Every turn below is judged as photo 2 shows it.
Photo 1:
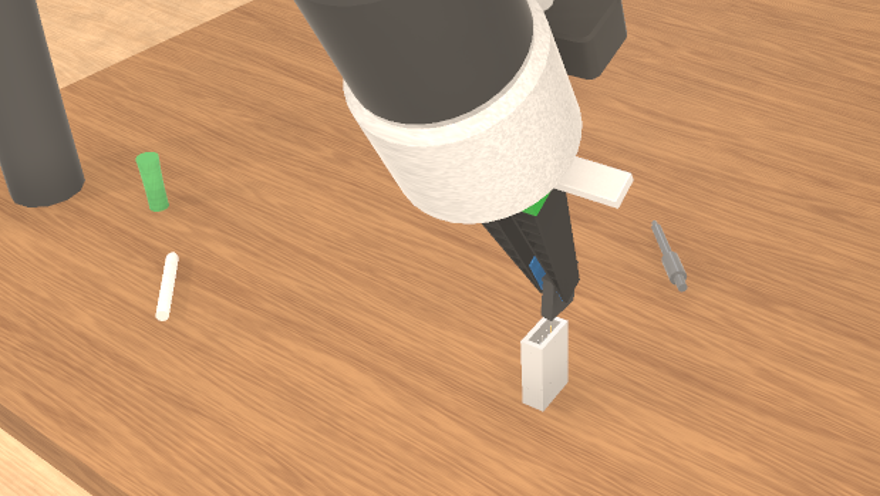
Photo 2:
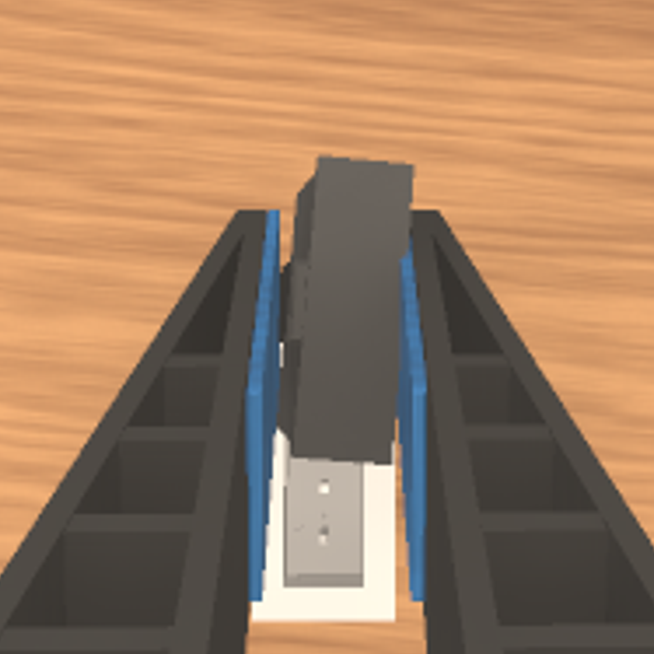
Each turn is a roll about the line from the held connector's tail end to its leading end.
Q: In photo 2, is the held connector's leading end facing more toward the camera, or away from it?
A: away
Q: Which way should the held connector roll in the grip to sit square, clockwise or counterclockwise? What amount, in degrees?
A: 5 degrees counterclockwise
